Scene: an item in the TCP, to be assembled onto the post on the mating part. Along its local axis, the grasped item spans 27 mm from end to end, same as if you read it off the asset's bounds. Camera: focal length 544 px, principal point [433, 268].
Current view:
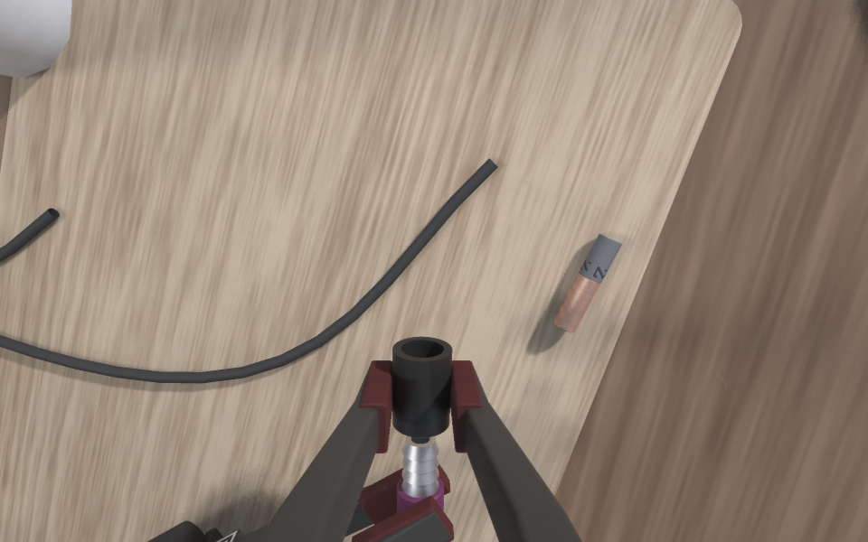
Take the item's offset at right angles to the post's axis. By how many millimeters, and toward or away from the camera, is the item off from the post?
8 mm toward the camera.
